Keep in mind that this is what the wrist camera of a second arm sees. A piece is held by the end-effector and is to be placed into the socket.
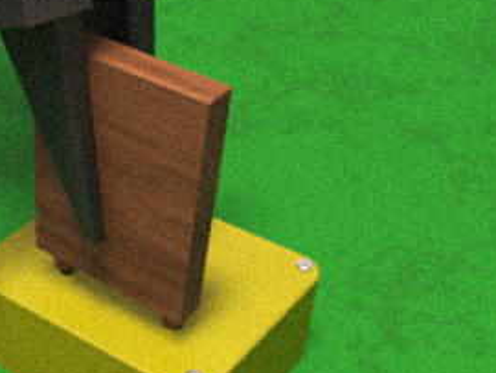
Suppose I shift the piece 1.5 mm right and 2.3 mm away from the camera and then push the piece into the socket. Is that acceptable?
Not yet. Tilt the piece's top 2.4° left, pivoting on its tip. Then make that move, and push it straight in.

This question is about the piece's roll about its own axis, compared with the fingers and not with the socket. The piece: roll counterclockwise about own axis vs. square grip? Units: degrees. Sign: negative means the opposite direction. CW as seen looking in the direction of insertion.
+15.1

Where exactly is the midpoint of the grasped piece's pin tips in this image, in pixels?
(113, 294)

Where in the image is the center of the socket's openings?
(118, 296)

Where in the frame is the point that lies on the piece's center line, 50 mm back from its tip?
(122, 145)

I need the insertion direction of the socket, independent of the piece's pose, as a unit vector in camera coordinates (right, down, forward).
[0.02, 0.75, 0.66]

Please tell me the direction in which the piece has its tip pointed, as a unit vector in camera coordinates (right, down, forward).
[-0.02, 0.73, 0.68]

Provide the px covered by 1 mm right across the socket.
3.5

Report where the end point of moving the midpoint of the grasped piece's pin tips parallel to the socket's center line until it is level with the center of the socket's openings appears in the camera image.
(113, 301)
